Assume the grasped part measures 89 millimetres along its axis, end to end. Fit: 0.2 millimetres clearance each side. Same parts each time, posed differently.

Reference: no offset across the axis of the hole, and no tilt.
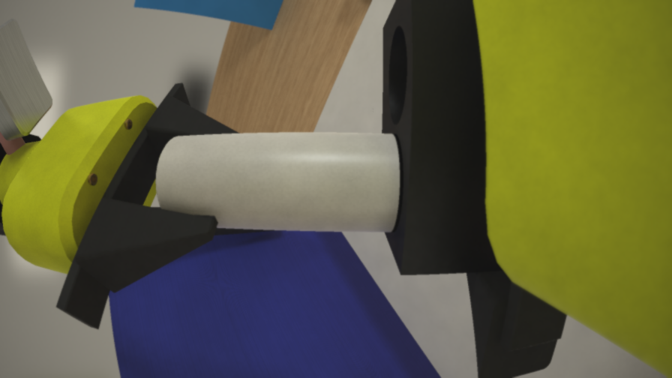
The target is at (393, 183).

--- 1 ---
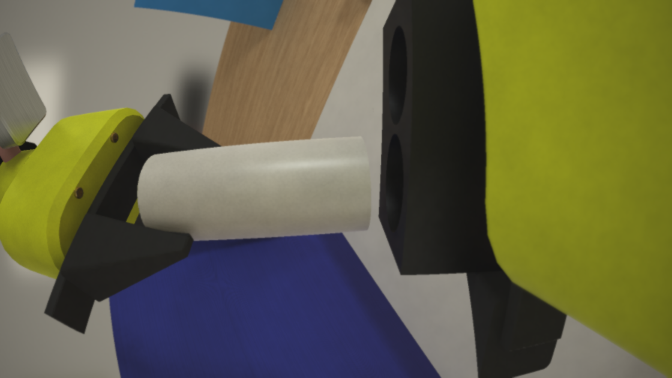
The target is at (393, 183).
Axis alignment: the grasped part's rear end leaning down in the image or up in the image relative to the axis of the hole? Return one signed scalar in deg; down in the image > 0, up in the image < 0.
+4.5
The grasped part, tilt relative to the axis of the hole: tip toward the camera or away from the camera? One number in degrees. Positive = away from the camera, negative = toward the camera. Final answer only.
+4.3
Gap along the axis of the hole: 11.7 mm

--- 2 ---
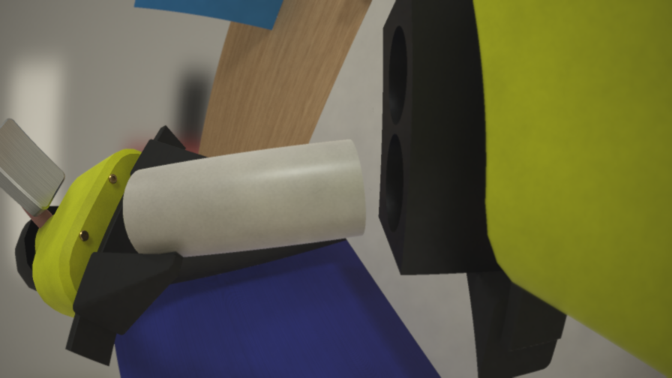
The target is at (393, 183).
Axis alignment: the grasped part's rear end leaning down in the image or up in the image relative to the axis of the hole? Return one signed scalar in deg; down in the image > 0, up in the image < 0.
+7.9
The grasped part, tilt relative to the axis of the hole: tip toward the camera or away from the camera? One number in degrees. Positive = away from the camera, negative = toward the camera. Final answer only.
+6.7
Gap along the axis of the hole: 15.1 mm

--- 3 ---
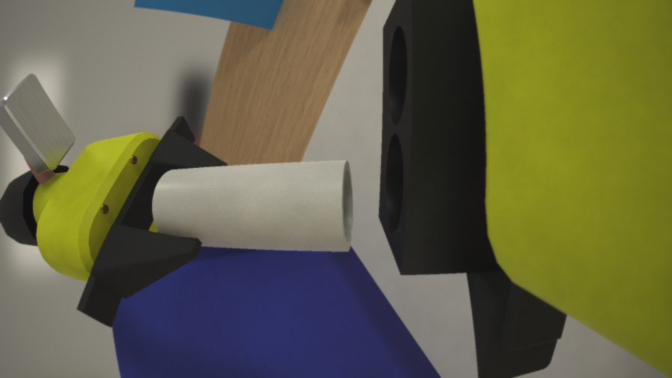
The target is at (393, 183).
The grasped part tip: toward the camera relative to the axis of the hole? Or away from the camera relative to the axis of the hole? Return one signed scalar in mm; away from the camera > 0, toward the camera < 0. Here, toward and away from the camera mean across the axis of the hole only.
+10.0
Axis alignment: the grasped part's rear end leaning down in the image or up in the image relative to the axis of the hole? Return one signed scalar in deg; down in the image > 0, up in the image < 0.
+1.8
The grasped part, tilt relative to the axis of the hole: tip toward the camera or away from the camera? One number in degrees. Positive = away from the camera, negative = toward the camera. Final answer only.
-8.3
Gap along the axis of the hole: 17.3 mm

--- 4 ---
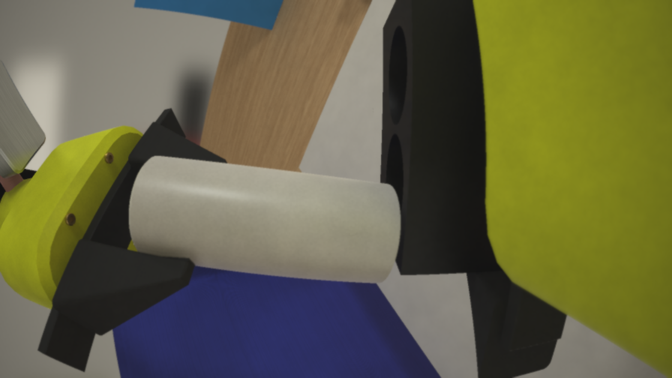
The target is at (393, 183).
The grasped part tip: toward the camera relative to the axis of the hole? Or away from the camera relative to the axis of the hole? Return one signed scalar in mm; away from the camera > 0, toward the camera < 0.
-1.6
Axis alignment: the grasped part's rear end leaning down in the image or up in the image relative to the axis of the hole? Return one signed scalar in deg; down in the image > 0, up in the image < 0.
-5.5
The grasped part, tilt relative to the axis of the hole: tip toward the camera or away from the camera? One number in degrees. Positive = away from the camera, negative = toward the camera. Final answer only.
+11.1
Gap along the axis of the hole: 4.9 mm

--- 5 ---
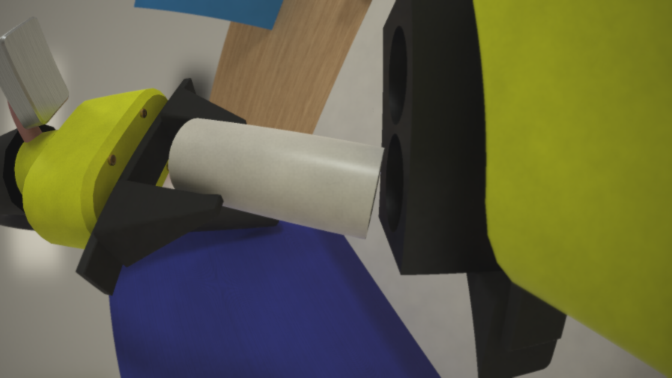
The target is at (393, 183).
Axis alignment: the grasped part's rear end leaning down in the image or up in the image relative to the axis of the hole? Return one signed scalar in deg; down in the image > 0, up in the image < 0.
-10.6
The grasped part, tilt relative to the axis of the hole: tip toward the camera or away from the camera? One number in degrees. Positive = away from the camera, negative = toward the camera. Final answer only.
-7.8
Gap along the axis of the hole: 6.3 mm

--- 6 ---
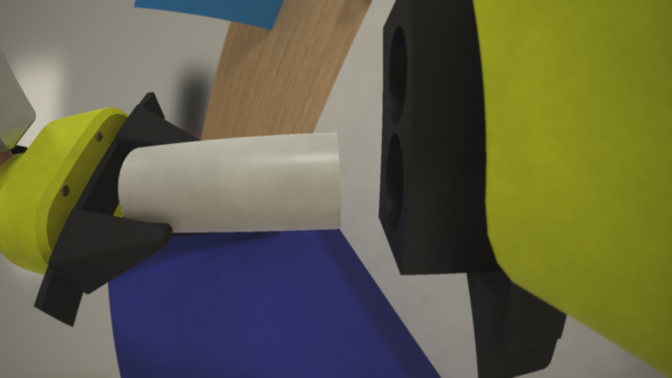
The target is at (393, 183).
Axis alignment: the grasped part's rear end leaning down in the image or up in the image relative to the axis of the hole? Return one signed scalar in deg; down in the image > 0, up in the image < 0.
+3.0
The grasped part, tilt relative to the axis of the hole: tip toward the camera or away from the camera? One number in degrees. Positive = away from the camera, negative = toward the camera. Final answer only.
+2.4
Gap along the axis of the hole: 21.7 mm

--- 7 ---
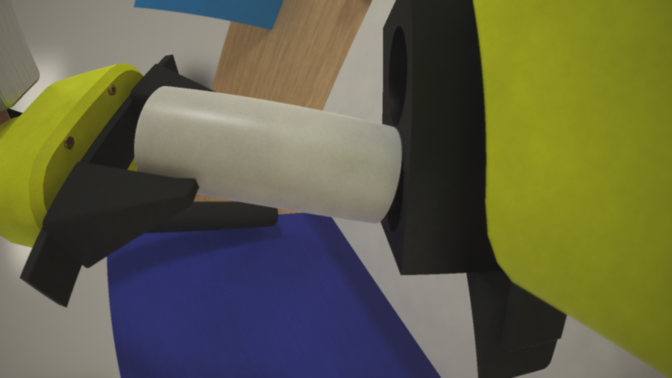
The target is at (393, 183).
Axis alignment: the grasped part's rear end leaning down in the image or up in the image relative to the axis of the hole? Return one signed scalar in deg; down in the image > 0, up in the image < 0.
-9.4
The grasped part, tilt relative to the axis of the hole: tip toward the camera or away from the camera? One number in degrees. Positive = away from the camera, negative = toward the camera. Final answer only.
+10.7
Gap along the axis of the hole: 4.9 mm
